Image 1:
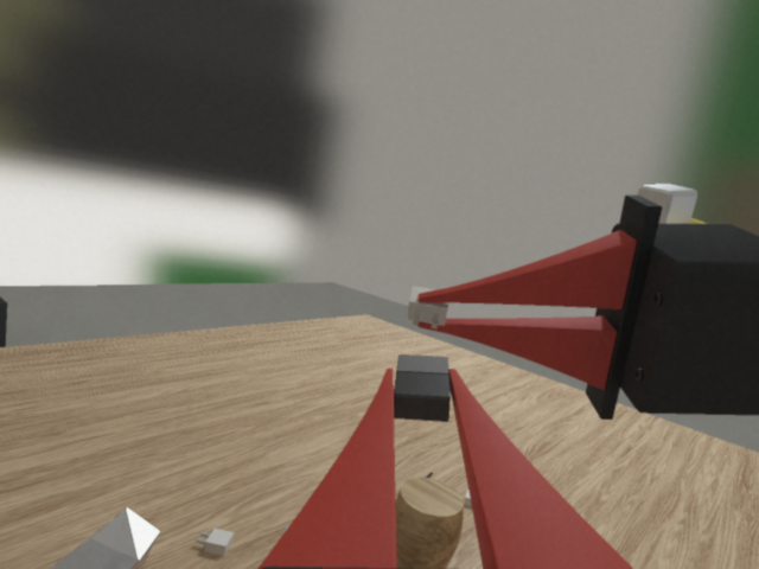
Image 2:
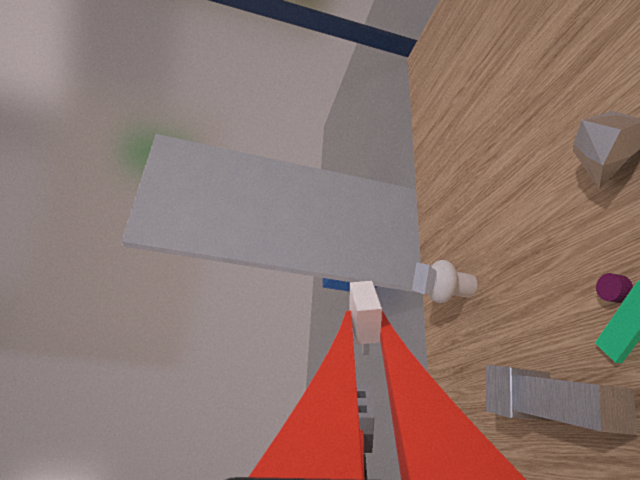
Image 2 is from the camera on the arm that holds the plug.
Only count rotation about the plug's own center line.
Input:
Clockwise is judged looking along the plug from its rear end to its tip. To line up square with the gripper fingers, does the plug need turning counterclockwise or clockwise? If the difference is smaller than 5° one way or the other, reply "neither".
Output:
Clockwise
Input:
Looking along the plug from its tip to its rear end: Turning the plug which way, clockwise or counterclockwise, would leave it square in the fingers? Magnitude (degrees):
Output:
7° counterclockwise
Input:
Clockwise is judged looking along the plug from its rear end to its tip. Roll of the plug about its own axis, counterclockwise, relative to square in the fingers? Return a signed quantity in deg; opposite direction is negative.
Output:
7
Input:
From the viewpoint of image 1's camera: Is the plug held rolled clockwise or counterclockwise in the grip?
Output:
Clockwise
